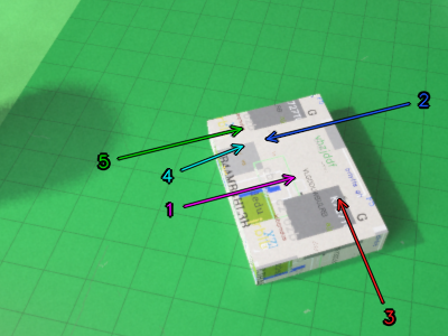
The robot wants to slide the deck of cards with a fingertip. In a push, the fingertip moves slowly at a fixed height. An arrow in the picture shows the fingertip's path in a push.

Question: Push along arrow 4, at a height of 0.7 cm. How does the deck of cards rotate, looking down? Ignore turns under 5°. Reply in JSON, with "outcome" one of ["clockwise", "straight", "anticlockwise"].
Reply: {"outcome": "clockwise"}
